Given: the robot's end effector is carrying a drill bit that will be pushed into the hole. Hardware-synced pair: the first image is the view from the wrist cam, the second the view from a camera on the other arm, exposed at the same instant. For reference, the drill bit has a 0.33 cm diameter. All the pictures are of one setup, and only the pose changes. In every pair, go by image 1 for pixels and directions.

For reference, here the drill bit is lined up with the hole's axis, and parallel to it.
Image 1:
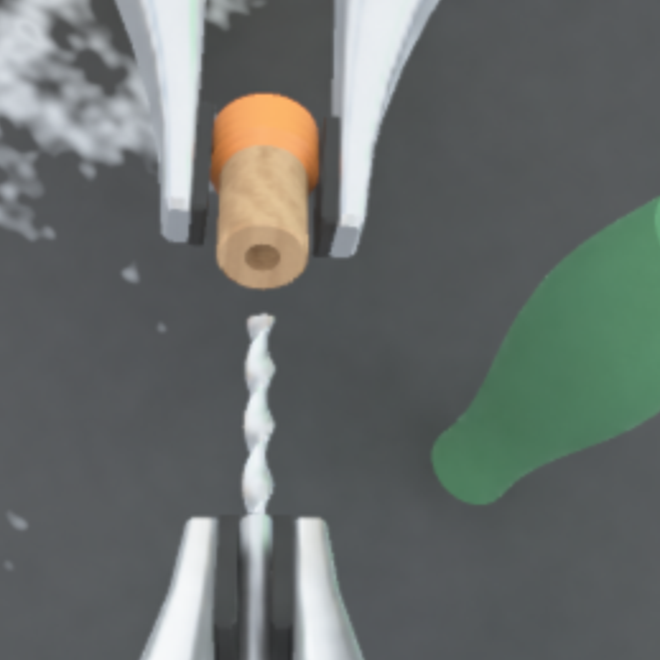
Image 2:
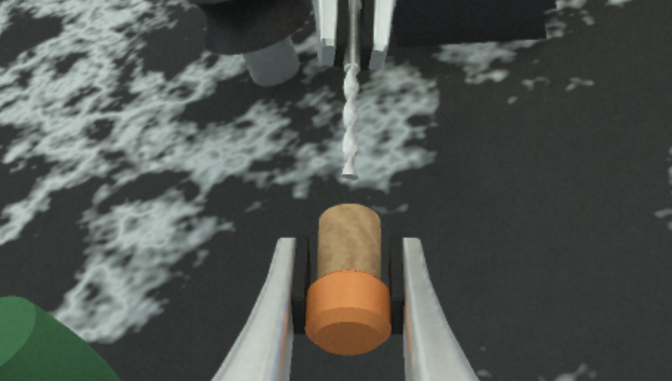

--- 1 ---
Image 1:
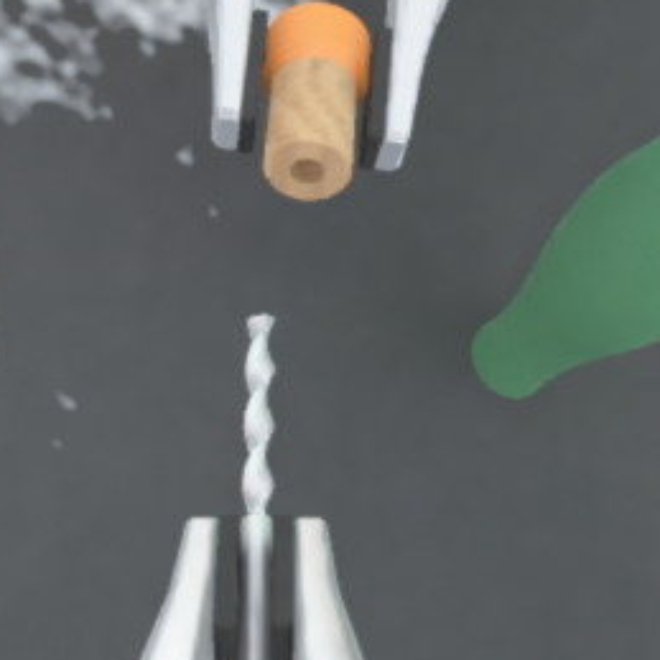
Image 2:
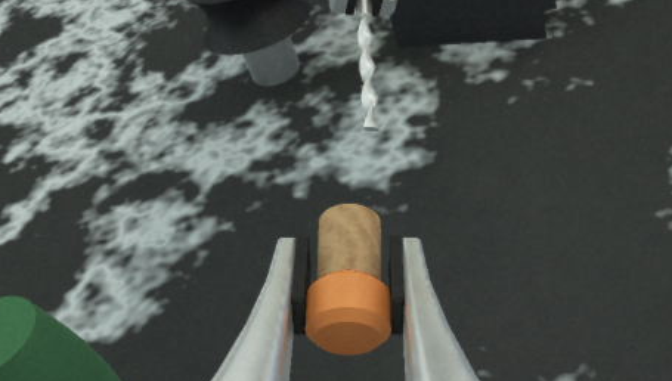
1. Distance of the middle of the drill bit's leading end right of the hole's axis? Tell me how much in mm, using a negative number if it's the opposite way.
-4.0

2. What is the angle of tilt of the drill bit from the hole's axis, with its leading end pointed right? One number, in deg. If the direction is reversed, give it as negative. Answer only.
-3

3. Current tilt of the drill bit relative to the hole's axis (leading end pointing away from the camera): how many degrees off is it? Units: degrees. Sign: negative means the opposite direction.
7
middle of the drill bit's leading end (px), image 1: (261, 319)
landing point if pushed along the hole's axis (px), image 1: (275, 170)
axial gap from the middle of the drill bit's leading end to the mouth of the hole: 23.4 mm

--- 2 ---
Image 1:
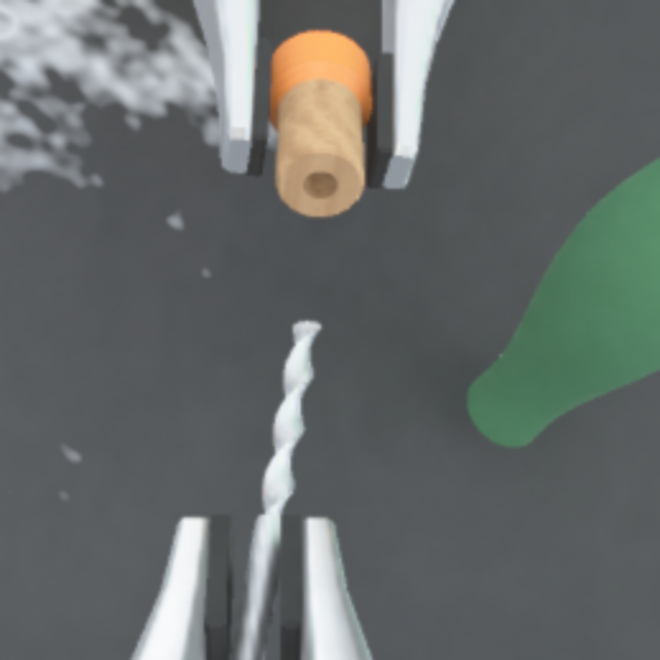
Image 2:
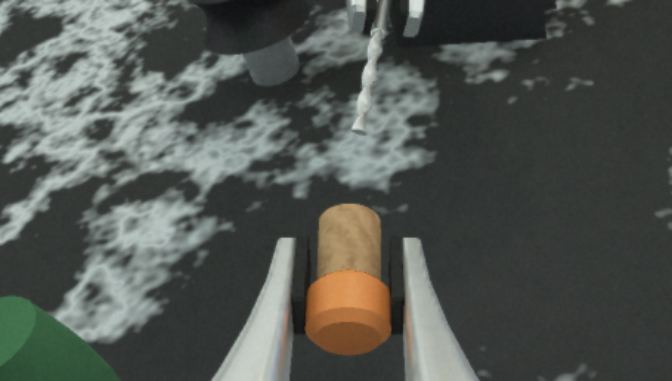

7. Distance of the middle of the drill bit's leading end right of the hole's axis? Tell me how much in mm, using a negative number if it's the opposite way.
-1.8

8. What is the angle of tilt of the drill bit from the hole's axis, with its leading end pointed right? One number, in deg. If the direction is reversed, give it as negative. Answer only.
8

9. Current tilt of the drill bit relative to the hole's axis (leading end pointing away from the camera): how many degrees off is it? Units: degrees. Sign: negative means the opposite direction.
1
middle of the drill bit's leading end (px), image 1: (307, 326)
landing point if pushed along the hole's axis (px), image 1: (306, 193)
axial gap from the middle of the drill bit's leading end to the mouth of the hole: 23.4 mm

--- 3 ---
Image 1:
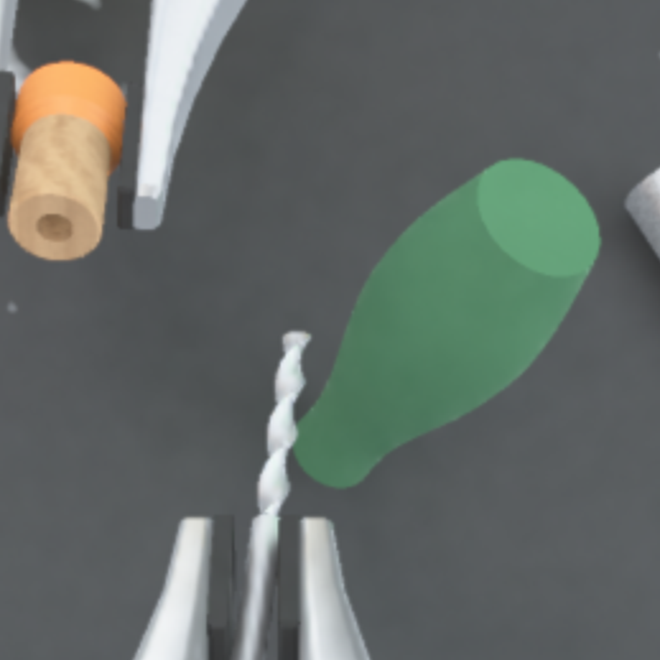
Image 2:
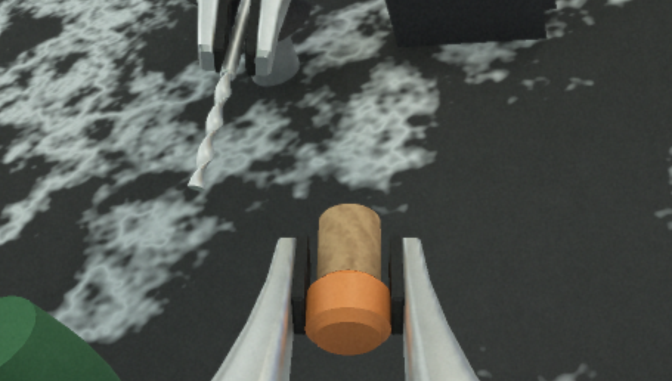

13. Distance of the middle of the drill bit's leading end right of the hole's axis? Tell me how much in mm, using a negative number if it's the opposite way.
29.2

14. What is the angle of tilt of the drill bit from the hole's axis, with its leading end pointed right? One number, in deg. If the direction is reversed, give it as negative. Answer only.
6

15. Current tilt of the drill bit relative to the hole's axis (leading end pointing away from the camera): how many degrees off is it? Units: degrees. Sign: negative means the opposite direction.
4
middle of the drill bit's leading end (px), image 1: (296, 337)
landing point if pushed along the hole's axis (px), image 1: (296, 273)
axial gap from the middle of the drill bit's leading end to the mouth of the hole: 10.8 mm
